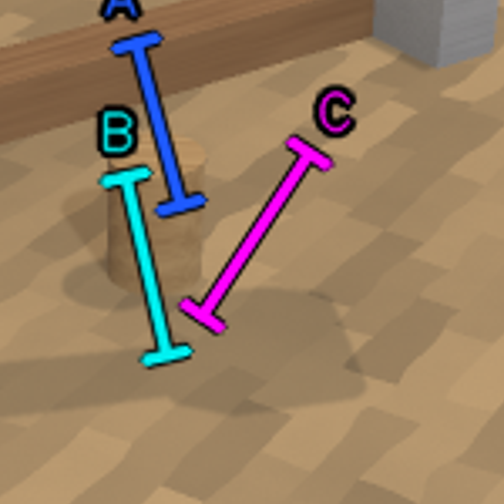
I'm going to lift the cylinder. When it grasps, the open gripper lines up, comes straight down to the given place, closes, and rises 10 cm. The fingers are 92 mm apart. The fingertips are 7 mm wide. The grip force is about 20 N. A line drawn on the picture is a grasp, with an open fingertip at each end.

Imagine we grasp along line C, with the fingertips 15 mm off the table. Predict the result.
The fingers miss it, and close on air.
